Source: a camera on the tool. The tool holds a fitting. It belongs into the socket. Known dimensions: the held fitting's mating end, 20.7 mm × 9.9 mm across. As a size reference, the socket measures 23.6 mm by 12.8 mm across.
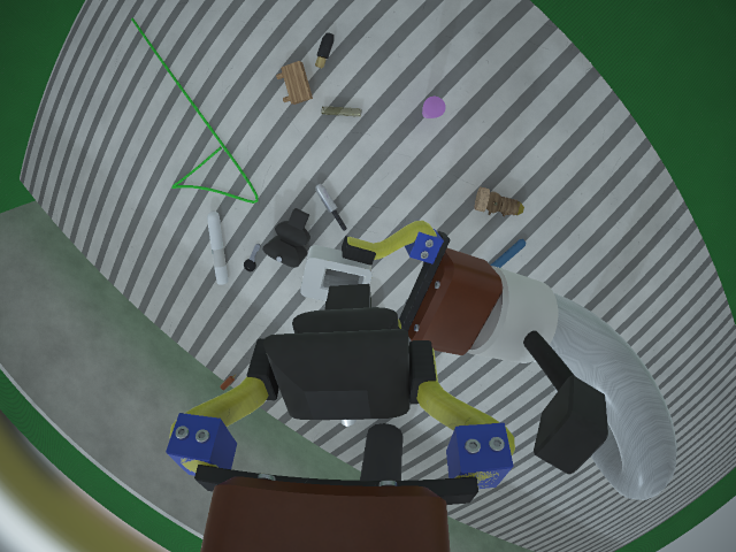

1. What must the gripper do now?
Swing the fitting's rear end 4° right and 5° to the near side, pivoting on its tip. Turn it 20° clockwise, as seen from its rear end. Move the fitting 0.0042 m left and 0.0115 m to the far side. Then guide it straight in.
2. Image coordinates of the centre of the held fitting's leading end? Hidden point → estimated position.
(350, 292)
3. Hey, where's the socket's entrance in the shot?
(343, 282)
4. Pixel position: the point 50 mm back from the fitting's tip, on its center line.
(343, 362)
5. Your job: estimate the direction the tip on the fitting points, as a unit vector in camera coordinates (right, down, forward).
[0.02, -0.53, 0.85]
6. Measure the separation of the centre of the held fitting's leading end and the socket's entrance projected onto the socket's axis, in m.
0.0329 m
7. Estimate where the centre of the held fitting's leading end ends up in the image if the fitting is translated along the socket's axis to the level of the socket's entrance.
(349, 265)
